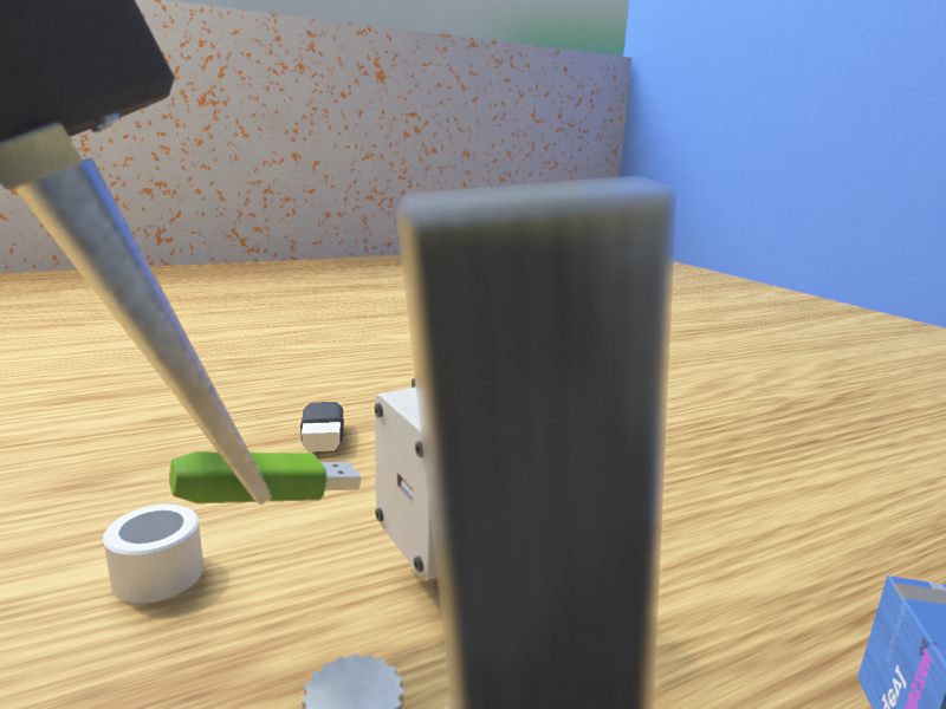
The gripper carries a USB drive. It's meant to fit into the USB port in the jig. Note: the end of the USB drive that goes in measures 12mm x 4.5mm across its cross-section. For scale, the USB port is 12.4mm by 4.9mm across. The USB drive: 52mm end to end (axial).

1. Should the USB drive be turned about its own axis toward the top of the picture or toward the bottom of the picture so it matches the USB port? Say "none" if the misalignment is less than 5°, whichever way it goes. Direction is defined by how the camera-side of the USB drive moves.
none

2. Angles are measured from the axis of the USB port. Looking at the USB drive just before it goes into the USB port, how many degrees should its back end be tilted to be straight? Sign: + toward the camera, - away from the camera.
-6°

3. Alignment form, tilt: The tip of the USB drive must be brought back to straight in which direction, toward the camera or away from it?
The tip must be brought back 6° toward the camera.

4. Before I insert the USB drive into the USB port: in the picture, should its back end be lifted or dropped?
Dropped

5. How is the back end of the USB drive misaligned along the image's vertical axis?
Tilted up

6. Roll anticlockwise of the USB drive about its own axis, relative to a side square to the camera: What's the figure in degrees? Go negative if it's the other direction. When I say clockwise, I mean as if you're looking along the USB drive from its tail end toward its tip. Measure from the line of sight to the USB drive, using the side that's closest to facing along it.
-24

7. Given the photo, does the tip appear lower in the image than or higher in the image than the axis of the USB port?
Higher
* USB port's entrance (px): (405, 487)
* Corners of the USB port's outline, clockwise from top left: (397, 472), (413, 489), (413, 502), (397, 485)
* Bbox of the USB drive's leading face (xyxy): [346, 461, 362, 490]
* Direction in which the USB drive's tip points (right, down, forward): [0.84, 0.09, 0.53]
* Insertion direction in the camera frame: [0.86, -0.13, 0.49]
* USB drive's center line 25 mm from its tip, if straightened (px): (273, 494)
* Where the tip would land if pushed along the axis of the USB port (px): (401, 464)
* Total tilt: 13°
